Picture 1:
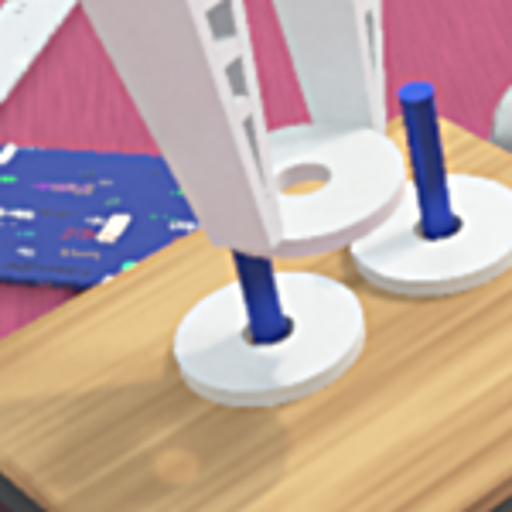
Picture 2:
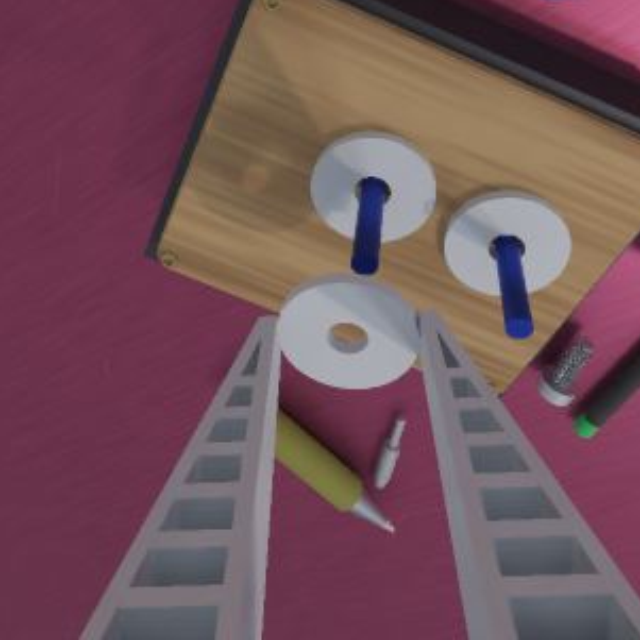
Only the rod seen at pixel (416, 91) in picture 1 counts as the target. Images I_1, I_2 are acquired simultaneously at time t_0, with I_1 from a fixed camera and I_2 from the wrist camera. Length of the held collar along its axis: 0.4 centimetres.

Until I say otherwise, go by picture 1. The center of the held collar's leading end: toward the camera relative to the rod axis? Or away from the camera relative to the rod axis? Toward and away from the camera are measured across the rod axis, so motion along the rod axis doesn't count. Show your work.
Picture 1: leading end at [306, 198], rod at [416, 91]
Picture 2: leading end at [348, 326], rod at [519, 328]
Let g be the gap along the axis, d the offset away from picture 1's camera, and s the offset to the right in picture 1
s ≈ -24.5 mm
In picture 1 it looks -16.4 mm out along the axis: 0.85 g + 0.52 d + 0.02 s = -16.4
In picture 2 it looks -43.7 mm across the axis (right is positive): 0.94 d + 0.34 s = -43.7
Solving: g = 4.3 mm, d = -37.6 mm
So: toward
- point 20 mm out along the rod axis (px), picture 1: [402, 5]
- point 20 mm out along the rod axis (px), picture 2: [528, 388]
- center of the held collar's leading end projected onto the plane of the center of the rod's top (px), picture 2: [350, 315]
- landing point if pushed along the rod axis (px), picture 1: [310, 216]
